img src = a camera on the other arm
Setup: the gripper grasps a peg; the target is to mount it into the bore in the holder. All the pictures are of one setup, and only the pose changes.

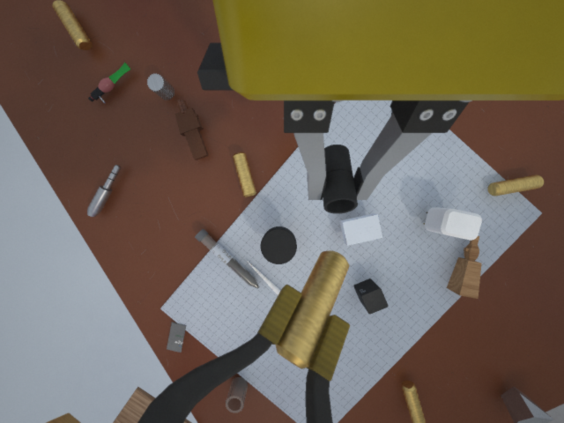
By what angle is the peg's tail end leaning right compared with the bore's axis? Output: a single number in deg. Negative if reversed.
-25
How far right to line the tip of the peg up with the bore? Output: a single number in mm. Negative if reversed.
5
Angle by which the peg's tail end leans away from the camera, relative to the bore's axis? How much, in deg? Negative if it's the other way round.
-17
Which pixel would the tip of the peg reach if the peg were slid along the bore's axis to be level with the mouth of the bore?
(330, 207)

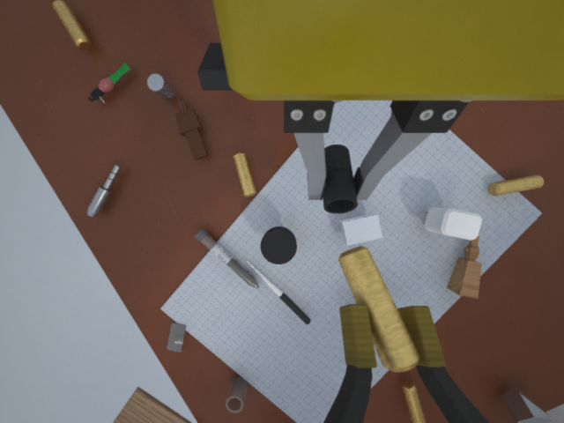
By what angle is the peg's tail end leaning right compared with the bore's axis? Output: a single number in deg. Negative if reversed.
17
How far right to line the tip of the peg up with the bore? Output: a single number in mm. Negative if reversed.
-2
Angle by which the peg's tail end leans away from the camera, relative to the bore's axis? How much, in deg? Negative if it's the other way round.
11
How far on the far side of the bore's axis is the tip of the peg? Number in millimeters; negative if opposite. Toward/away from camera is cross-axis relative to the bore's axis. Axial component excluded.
-4
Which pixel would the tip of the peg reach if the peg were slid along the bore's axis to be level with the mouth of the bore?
(344, 202)

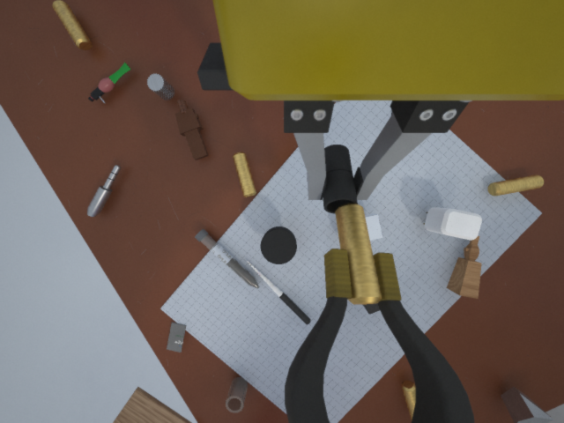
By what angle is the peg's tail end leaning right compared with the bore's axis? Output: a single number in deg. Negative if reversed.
2
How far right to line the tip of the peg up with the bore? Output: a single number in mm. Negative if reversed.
-4
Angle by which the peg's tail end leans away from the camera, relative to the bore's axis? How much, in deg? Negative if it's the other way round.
1
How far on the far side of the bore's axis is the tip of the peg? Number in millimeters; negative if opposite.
2
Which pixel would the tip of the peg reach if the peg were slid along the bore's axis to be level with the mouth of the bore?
(348, 207)

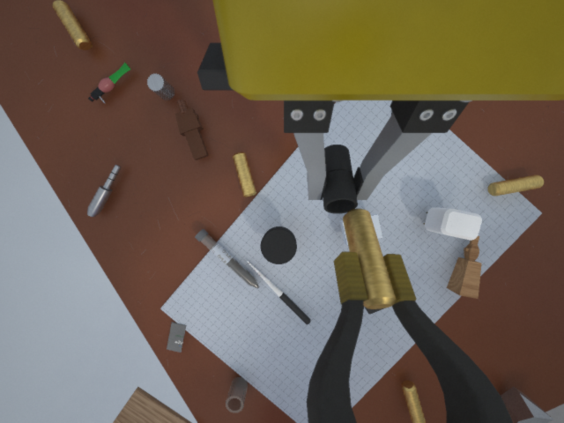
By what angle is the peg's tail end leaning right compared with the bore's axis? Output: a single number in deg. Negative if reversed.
4
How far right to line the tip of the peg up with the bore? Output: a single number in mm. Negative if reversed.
-7
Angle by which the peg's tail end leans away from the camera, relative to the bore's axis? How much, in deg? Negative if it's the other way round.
-7
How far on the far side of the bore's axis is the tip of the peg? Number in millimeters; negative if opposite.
7
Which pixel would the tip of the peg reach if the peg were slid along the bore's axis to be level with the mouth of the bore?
(354, 210)

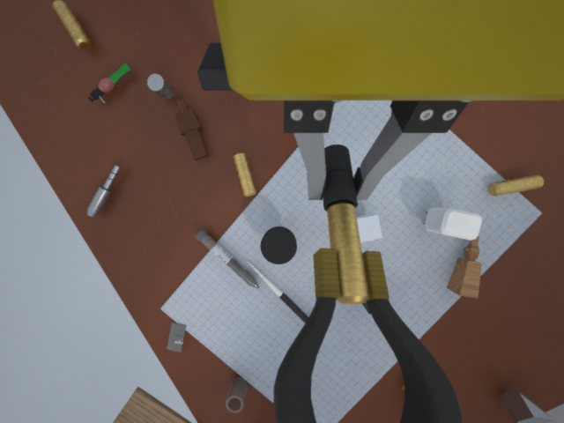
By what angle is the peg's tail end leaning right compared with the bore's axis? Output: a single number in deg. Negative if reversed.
0
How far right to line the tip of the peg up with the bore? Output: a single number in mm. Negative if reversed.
0
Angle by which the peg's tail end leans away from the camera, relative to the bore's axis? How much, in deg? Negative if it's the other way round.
0
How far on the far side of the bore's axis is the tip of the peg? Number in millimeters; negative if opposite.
0
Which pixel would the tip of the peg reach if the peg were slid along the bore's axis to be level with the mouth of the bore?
(340, 206)

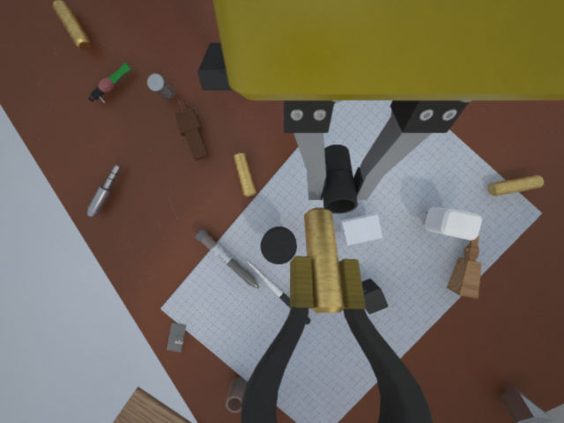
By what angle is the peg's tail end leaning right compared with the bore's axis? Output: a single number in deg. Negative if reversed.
2
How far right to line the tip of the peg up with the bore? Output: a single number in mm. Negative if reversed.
12
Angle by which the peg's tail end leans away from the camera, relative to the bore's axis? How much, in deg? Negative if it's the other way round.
2
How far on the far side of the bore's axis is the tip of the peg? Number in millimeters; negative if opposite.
-5
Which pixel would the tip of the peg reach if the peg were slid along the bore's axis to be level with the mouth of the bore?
(317, 204)

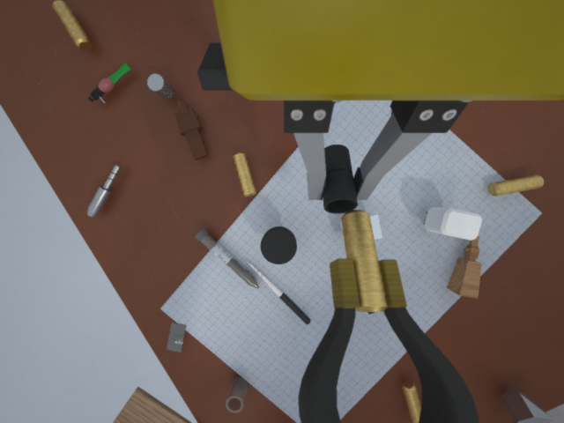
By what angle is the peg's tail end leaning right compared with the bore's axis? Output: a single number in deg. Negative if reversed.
1
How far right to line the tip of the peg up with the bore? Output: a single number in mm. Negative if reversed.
-7
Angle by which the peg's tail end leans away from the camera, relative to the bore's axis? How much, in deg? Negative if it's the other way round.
3
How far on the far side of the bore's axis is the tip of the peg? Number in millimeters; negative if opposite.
4
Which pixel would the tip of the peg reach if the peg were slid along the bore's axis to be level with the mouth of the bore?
(353, 207)

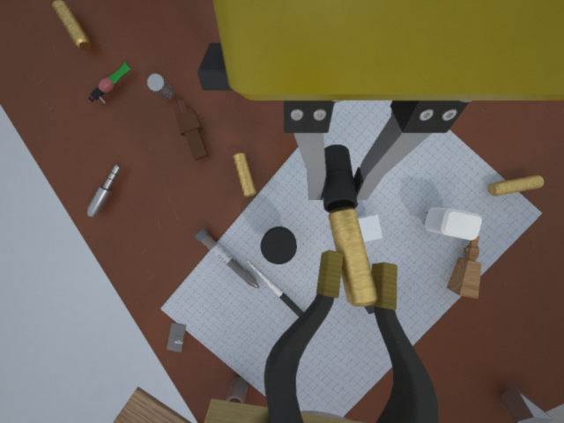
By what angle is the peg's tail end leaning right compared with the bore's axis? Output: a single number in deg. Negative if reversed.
6
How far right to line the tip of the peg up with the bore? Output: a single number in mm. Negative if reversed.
0
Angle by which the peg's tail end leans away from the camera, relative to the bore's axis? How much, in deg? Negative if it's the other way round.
16
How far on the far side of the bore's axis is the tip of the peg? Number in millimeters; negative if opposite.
0
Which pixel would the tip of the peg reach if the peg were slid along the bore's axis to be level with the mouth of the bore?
(340, 206)
